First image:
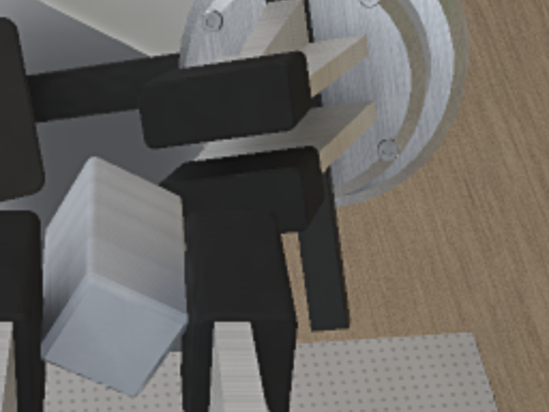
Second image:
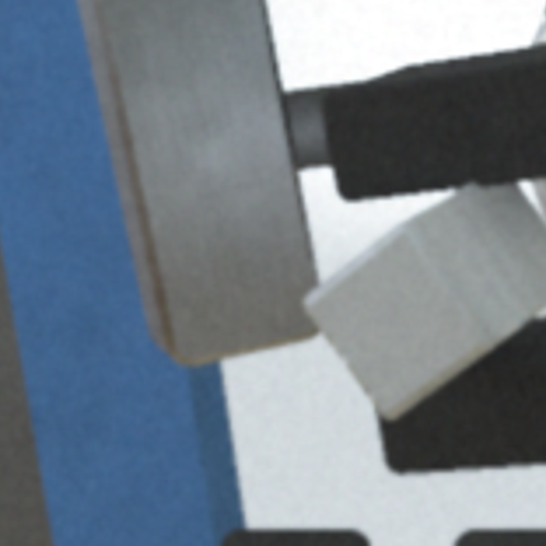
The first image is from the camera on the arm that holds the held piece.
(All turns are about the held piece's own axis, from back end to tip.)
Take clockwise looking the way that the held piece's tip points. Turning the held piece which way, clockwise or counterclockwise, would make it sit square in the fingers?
counterclockwise
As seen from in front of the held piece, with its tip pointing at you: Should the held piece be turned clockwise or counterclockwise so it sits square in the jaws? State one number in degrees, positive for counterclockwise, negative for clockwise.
-28
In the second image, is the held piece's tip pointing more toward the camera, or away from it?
toward
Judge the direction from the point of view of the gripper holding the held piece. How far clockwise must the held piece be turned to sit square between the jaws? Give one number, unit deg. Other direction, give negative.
-28
